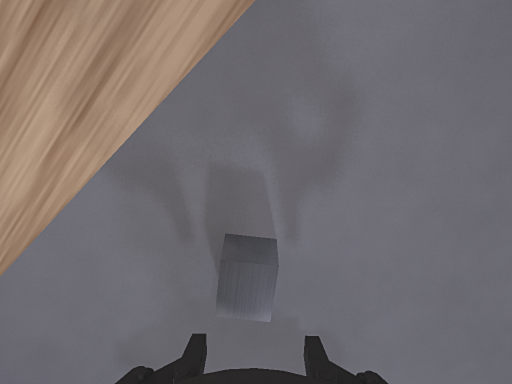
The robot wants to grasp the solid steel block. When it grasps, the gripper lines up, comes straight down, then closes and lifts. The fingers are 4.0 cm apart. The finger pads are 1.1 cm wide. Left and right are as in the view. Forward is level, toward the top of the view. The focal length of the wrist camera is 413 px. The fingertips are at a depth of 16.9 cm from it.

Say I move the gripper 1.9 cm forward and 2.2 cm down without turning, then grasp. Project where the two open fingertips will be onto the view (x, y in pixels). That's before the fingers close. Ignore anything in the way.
[210, 275] and [300, 277]

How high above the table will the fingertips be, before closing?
0.7 cm

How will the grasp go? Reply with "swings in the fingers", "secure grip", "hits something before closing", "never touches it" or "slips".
secure grip
